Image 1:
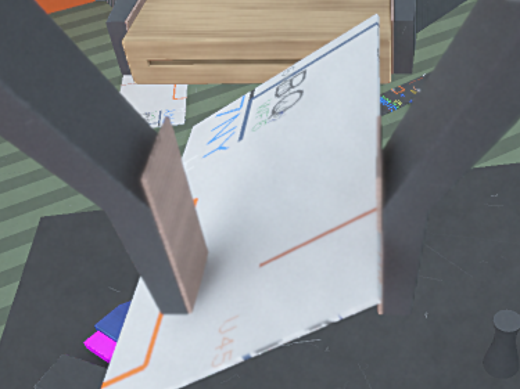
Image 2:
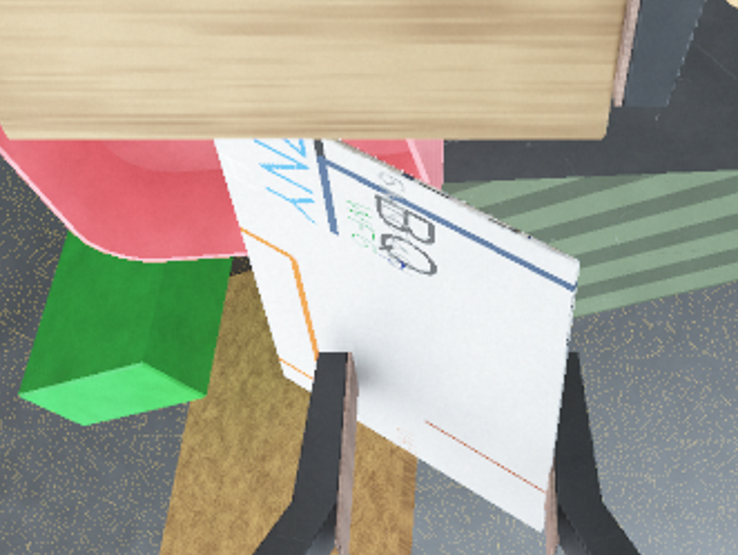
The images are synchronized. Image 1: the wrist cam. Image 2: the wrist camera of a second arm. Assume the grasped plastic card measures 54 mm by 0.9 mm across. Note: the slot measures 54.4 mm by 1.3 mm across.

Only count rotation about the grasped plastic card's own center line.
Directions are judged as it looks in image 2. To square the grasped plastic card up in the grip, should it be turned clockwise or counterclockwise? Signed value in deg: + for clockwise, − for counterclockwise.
-31
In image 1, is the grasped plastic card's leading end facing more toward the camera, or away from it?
Away
